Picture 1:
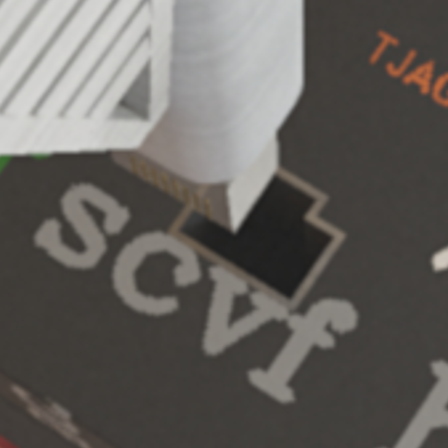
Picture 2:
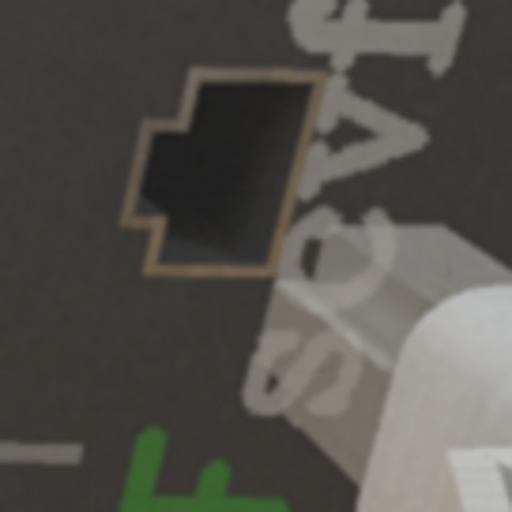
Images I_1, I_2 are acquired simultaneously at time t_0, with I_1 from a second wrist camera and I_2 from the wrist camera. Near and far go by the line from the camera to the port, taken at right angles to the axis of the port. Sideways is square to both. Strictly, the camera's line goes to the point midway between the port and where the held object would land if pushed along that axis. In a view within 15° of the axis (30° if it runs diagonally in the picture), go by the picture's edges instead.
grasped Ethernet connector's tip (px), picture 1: (195, 165)
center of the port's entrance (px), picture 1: (256, 234)
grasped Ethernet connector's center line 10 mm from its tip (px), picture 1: (185, 110)
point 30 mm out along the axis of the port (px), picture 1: (241, 81)
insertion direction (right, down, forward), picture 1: [0.01, 0.26, 0.97]
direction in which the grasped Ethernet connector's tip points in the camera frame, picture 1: [0.01, 0.26, 0.97]
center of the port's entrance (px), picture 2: (233, 175)
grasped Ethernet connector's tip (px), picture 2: (357, 318)
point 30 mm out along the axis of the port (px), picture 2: (479, 360)
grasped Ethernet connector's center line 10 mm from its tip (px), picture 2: (444, 387)
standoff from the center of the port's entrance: 15 mm
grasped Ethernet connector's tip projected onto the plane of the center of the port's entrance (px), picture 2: (251, 233)
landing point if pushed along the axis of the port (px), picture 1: (207, 230)
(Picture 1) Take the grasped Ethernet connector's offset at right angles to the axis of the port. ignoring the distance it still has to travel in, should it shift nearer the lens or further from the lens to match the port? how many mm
nearer the lens, 1 mm
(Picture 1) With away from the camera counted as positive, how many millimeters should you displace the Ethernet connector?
-1 mm
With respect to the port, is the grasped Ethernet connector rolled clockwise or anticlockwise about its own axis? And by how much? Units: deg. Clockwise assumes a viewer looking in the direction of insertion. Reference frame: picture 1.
anticlockwise, 1°
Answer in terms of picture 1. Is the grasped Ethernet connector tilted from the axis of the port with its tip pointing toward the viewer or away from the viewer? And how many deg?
0°
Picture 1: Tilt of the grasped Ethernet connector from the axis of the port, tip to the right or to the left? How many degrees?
0°
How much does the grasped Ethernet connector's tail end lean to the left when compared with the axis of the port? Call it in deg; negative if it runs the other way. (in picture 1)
0
